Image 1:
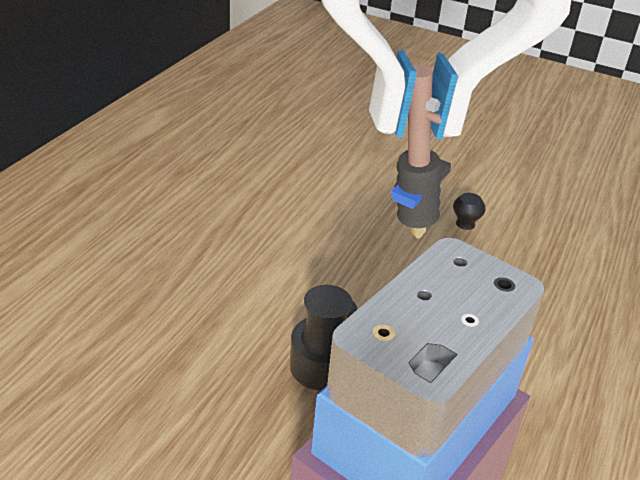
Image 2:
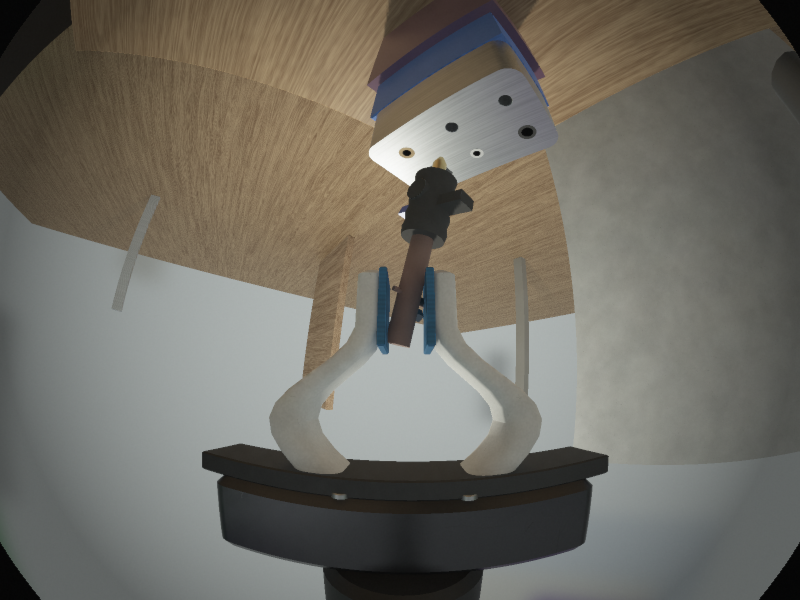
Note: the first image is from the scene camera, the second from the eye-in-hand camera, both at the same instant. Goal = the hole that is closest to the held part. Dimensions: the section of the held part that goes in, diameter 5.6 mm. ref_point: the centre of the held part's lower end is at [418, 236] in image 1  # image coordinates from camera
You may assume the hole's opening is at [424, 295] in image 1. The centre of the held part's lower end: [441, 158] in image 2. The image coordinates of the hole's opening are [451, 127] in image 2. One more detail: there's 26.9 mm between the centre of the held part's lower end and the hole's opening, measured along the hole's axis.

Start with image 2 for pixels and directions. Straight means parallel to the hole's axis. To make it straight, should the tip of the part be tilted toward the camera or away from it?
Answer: The tip should be tilted 3.0° away from the camera.
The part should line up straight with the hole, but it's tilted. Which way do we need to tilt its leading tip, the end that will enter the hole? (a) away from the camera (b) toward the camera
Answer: a
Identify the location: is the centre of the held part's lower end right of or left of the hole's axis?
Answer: left
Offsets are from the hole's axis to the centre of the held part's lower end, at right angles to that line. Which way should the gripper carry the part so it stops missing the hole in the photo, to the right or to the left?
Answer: It should carry it to the right.
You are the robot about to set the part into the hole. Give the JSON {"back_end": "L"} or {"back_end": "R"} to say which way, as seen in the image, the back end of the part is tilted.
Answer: {"back_end": "L"}
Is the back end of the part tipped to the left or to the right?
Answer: left
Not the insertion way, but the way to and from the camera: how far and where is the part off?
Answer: 5 mm too close to the camera
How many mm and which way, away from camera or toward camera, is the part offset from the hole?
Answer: 5 mm toward the camera.
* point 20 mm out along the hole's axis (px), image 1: [431, 257]
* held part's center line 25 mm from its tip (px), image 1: [418, 186]
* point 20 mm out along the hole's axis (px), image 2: [452, 156]
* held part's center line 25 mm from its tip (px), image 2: [429, 209]
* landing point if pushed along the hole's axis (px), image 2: [441, 118]
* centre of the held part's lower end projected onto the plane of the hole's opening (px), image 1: [408, 287]
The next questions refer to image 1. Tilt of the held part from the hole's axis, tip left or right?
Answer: right
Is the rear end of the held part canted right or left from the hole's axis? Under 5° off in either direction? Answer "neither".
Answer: left
